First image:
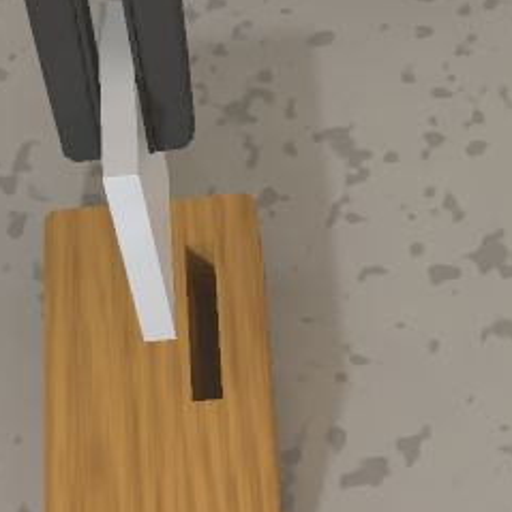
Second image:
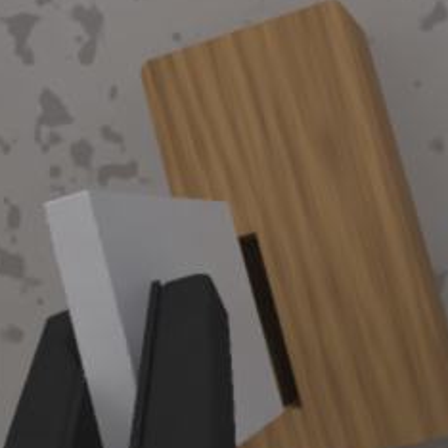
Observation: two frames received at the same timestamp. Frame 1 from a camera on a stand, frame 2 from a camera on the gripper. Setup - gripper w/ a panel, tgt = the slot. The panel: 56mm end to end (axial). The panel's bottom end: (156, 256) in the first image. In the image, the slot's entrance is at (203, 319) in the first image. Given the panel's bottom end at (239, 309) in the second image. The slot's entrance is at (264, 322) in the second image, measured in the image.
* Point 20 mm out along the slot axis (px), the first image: (193, 270)
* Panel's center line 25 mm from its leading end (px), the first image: (140, 185)
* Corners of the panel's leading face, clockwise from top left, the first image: (138, 177), (168, 174), (176, 339), (144, 342)
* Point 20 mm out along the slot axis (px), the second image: (236, 333)
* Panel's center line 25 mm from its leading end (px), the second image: (191, 323)
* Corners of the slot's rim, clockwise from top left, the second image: (227, 239), (255, 231), (302, 408), (273, 415)
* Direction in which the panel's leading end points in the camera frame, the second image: [0.25, 0.06, 0.97]
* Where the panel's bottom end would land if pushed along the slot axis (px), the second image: (286, 296)
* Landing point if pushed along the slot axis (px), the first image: (176, 339)

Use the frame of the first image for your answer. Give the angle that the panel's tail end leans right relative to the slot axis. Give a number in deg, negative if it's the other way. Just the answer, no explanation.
0

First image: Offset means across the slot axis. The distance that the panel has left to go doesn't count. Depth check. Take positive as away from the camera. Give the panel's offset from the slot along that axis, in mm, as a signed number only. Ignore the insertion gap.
-3.0

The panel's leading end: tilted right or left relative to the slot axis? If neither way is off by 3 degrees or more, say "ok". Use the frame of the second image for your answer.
ok

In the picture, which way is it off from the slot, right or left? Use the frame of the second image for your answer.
right

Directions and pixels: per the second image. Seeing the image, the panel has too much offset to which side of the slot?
The right
